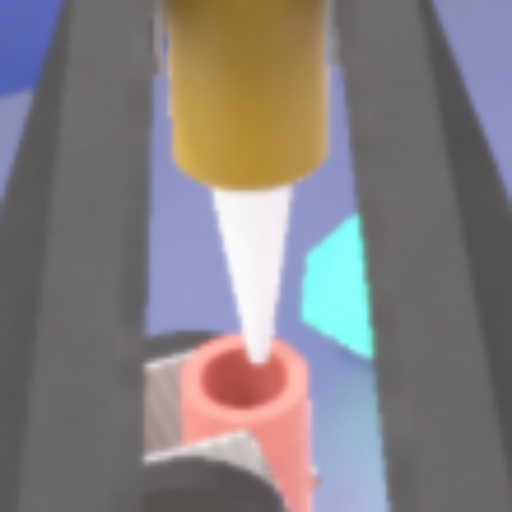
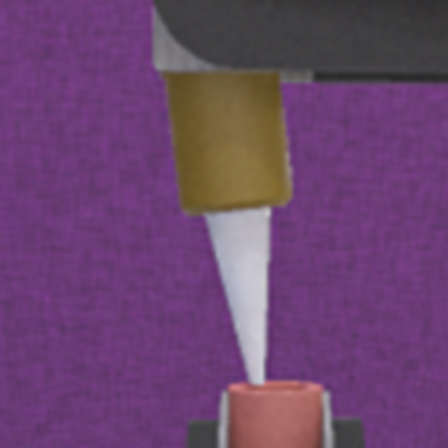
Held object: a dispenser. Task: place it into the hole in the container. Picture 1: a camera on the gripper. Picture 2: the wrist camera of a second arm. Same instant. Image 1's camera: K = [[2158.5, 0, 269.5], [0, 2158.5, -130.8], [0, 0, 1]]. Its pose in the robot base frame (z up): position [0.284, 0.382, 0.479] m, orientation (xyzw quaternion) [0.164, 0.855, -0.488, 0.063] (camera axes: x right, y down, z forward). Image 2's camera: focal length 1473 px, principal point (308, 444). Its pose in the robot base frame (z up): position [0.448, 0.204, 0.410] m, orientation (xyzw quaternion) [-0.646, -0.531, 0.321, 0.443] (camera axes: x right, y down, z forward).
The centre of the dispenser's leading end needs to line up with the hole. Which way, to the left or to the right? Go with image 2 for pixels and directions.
Right
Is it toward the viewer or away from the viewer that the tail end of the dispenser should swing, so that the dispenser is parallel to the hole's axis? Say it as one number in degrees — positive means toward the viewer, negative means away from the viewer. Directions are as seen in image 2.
-0.2
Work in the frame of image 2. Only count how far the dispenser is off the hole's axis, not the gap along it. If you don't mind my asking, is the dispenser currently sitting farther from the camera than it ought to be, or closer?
farther
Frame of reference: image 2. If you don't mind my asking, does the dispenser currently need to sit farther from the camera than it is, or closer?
closer
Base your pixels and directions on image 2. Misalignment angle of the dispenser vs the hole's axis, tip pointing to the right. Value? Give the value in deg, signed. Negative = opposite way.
6.0
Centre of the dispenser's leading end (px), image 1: (259, 358)
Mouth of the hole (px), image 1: (244, 377)
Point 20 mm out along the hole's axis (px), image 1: (236, 195)
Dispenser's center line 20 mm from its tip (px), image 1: (251, 162)
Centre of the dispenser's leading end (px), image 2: (257, 384)
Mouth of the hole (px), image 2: (275, 387)
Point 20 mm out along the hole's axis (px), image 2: (274, 215)
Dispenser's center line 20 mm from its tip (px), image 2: (237, 214)
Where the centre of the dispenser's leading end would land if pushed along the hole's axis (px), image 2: (257, 386)
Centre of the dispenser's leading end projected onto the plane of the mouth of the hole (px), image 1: (259, 360)
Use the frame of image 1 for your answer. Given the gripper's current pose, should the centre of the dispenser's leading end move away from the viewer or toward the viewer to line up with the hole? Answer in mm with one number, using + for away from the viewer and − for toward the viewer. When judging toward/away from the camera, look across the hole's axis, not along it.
-2.1
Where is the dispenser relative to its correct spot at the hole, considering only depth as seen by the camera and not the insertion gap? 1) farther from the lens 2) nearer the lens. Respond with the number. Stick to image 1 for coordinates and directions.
1
